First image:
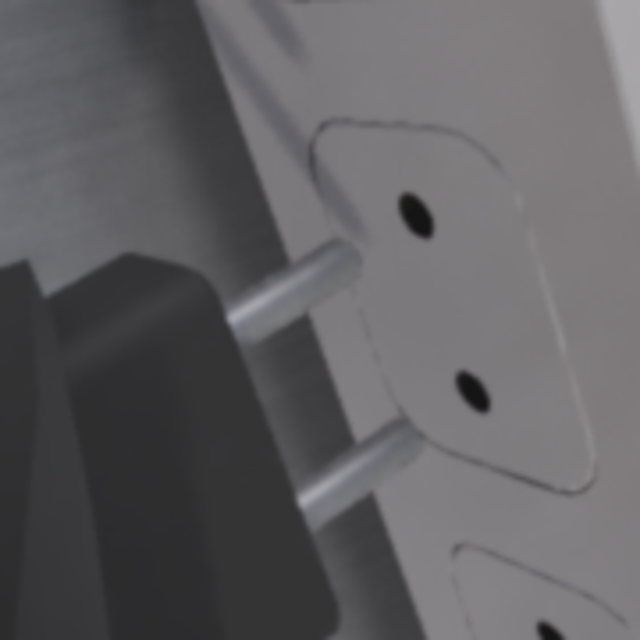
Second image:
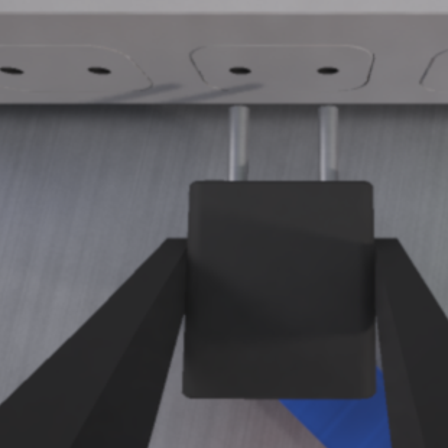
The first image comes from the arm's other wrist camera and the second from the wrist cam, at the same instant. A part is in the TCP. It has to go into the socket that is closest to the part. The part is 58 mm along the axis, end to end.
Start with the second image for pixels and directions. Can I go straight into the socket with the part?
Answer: Yes. It's lined up and straight, so slide it straight in.
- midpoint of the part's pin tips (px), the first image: (381, 347)
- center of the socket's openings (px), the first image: (445, 306)
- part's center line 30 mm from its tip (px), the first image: (115, 519)
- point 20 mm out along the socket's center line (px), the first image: (281, 412)
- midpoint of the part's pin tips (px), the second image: (283, 106)
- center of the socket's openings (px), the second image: (284, 70)
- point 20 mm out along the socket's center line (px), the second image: (283, 162)
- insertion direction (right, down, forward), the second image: [0.00, -0.99, 0.16]
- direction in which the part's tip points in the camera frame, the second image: [0.00, -0.99, 0.16]
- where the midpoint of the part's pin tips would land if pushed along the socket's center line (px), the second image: (284, 70)
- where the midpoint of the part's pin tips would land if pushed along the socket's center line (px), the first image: (445, 306)
